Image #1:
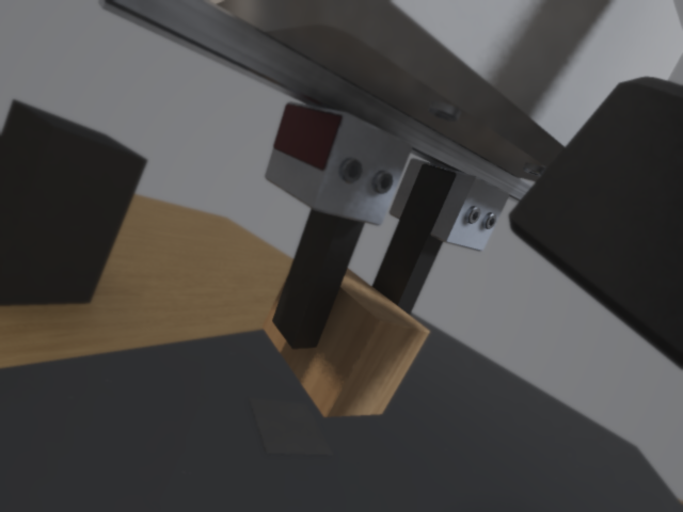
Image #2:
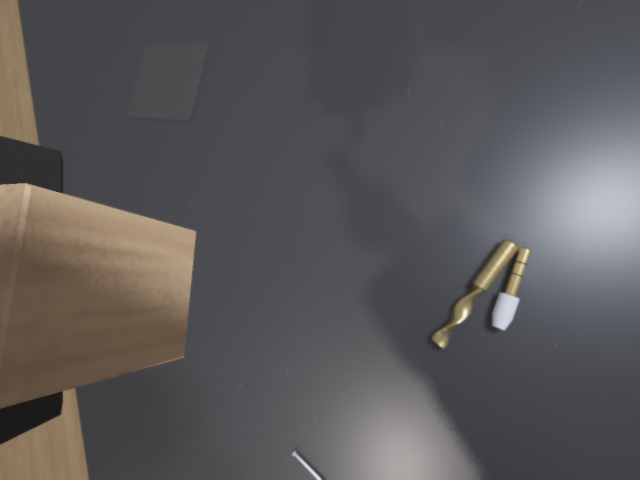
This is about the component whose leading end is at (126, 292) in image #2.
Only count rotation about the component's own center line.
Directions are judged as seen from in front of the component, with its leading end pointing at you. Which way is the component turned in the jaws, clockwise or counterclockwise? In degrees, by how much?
Clockwise, 9 deg
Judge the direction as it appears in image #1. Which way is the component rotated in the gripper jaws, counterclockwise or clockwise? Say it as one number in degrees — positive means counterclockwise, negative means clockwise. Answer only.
-9
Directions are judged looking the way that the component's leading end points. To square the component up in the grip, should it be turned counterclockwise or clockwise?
Clockwise
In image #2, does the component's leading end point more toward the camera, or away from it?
Toward
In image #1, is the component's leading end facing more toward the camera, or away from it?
Toward
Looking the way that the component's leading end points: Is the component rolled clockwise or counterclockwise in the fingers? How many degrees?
Counterclockwise, 9 deg
